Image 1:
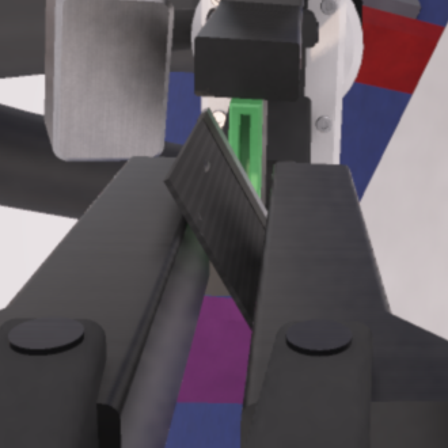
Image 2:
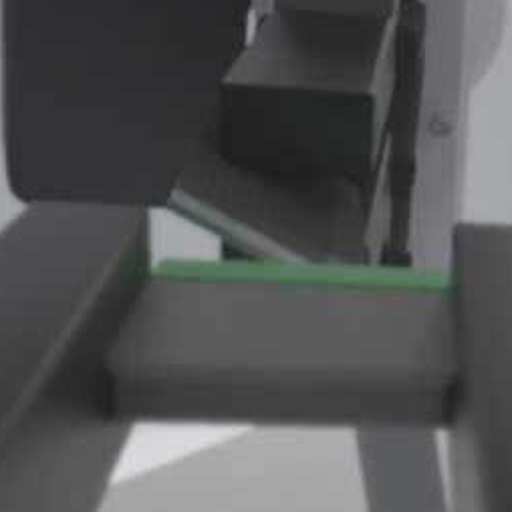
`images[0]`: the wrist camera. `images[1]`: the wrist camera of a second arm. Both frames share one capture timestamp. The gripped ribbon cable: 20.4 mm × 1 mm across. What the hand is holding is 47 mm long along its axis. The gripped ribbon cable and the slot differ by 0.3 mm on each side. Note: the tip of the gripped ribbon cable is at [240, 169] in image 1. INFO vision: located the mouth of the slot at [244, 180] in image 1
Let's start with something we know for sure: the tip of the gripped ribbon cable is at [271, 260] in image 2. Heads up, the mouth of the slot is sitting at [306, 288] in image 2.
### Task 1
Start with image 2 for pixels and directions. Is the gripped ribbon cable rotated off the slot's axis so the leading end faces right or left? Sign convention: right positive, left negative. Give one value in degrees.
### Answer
3
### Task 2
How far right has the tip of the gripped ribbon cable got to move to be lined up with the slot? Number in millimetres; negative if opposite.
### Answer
3.5
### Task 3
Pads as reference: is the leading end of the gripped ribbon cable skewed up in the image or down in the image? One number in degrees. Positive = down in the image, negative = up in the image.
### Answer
-1
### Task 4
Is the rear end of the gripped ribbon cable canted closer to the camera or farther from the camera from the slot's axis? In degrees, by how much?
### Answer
Farther, 2°
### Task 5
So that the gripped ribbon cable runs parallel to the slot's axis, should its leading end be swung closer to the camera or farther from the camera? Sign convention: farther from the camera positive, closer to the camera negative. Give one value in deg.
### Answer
2
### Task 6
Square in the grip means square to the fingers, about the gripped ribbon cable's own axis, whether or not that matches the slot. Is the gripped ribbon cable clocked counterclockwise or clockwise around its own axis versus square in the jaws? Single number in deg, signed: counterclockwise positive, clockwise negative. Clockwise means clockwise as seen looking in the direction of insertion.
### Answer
29
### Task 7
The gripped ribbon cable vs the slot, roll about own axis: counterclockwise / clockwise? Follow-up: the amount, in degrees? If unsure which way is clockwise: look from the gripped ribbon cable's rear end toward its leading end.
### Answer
Counterclockwise, 29°
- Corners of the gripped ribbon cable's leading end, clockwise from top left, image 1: [202, 109], [209, 106], [275, 226], [269, 229]
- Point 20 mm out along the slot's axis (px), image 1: [233, 220]
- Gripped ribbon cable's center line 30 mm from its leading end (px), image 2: [282, 181]
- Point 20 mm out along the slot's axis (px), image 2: [320, 221]
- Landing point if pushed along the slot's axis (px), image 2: [264, 284]
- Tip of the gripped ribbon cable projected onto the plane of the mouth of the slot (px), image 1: [243, 158]
